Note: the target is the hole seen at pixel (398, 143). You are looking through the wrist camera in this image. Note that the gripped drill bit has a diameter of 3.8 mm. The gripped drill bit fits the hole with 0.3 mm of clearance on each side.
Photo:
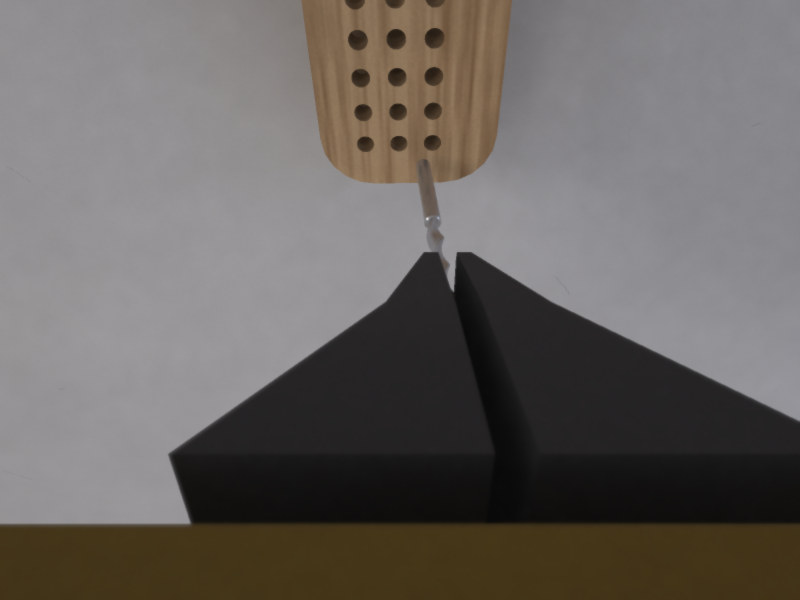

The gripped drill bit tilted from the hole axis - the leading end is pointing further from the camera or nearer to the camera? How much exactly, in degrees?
5° further

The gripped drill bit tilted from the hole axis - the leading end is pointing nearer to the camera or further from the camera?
Further

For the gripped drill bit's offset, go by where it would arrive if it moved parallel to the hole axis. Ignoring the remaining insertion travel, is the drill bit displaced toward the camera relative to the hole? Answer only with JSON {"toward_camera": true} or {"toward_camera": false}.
{"toward_camera": false}

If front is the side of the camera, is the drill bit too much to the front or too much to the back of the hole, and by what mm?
Too much to the back, 4 mm.

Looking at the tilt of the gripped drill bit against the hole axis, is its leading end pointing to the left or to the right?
Left

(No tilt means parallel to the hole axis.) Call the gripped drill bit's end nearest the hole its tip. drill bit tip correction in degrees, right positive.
3
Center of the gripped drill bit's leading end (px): (422, 165)
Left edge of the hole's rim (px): (390, 143)
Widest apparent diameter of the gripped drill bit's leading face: 15 px
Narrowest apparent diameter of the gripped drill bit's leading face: 13 px
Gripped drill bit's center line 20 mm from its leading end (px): (429, 205)
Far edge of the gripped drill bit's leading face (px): (422, 171)
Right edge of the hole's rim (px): (407, 143)
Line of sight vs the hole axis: 29°
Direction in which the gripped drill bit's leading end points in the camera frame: [-0.05, -0.65, 0.76]

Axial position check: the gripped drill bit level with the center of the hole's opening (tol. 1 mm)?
No
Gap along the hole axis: 0.004 m
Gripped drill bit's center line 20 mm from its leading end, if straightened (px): (425, 211)
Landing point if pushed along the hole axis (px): (422, 157)
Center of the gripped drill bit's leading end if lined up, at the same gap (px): (398, 151)
